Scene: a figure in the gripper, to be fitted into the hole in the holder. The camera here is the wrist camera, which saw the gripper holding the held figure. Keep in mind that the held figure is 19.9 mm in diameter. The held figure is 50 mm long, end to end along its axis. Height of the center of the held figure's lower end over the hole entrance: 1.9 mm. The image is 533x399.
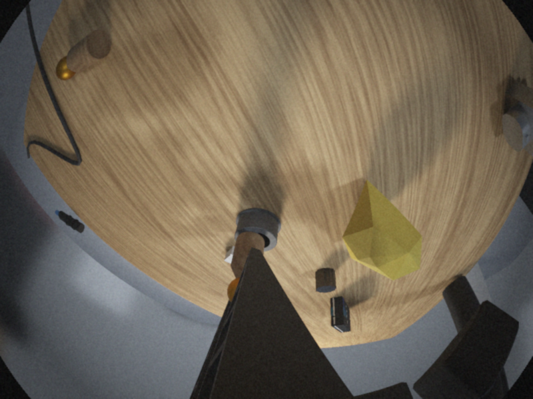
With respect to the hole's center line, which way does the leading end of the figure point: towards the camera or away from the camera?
Away
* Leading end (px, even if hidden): [250, 241]
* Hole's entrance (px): [255, 240]
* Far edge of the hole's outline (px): [253, 248]
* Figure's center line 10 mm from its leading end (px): [248, 252]
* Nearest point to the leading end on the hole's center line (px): [255, 243]
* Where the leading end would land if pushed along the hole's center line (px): [250, 239]
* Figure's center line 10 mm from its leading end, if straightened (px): [248, 253]
